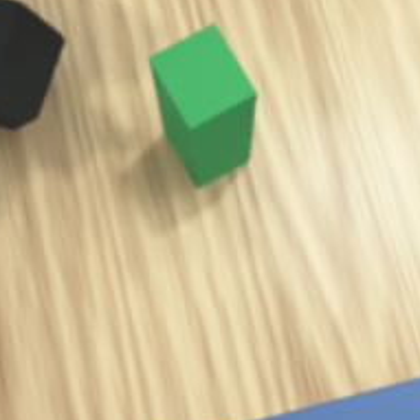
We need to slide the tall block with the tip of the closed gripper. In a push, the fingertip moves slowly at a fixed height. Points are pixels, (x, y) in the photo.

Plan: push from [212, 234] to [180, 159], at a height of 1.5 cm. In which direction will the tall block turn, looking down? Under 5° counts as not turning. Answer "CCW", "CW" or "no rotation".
CW
